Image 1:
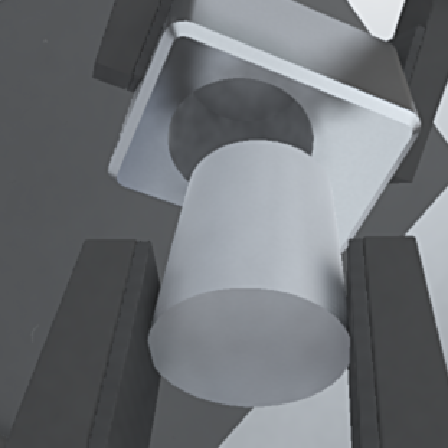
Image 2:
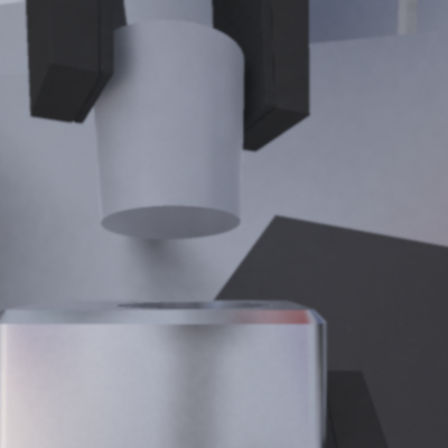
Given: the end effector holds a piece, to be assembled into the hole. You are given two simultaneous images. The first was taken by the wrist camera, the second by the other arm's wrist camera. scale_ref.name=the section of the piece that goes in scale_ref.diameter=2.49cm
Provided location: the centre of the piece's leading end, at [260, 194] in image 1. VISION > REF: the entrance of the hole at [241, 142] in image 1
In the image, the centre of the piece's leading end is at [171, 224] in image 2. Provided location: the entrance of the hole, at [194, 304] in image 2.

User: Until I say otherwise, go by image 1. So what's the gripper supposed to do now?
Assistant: Tilt the piece's back end 9° towards the camera, pivoting on its leading end. Shift the piece 3.7 mm left and 1.2 mm towards the camera. Then guide it straight in.
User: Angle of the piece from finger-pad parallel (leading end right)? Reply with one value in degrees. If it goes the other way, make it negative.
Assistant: 0
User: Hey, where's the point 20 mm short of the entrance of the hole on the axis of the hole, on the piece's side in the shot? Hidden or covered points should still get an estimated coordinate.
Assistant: [235, 213]
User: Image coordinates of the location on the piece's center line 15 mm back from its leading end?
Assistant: [255, 268]
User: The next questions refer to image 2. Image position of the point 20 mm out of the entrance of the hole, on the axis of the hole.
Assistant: [194, 185]
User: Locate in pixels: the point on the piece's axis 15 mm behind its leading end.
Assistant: [169, 138]
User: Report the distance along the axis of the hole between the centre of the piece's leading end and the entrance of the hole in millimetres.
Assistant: 13.4 mm
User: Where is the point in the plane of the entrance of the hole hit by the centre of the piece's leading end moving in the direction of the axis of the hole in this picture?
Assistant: [171, 304]
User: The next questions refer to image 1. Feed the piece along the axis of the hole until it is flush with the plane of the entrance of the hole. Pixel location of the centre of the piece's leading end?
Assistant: [261, 149]
